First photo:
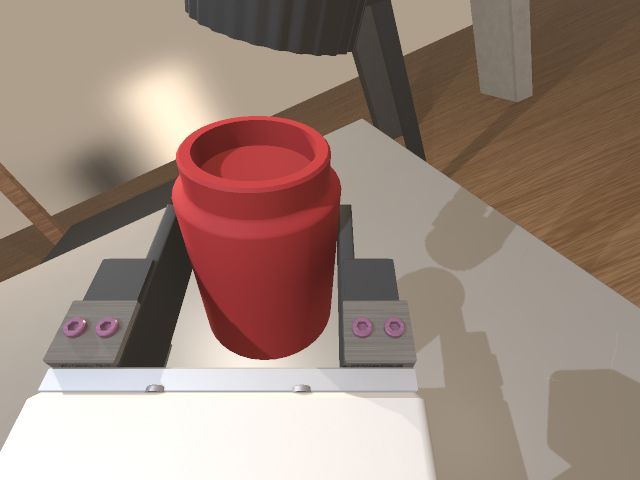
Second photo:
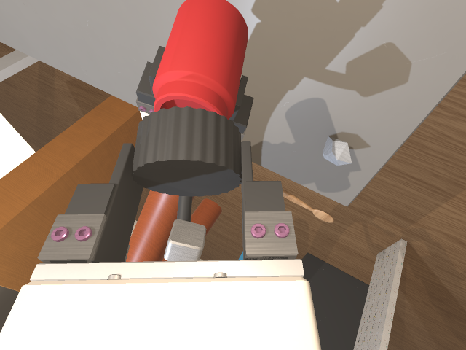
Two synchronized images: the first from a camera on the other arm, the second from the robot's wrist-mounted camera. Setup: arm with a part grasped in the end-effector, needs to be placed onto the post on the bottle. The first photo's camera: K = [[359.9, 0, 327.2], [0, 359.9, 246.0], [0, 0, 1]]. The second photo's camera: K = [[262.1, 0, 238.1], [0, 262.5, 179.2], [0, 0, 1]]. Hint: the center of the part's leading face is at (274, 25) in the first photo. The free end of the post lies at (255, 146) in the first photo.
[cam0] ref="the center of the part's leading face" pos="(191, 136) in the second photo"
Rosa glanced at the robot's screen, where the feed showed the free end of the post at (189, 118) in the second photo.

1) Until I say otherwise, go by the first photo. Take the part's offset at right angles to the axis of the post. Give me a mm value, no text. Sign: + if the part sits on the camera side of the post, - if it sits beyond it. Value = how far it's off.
-25.3
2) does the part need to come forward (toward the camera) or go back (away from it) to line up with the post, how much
forward, 25.3 mm
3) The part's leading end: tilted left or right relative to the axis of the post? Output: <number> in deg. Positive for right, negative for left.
-10
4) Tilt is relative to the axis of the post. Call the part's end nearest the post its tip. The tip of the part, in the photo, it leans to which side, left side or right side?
left
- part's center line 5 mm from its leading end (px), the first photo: (276, 6)
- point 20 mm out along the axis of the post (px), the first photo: (248, 75)
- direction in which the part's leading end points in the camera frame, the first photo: [-0.21, 0.72, 0.66]
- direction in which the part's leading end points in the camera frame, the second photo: [-0.02, -0.94, 0.34]
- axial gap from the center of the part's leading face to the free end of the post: 26.0 mm
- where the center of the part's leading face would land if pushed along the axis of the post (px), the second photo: (201, 95)
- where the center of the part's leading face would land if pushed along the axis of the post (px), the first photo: (278, 111)
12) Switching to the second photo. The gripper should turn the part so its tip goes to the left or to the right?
So the tip goes to the right.
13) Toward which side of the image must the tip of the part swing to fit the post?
Right
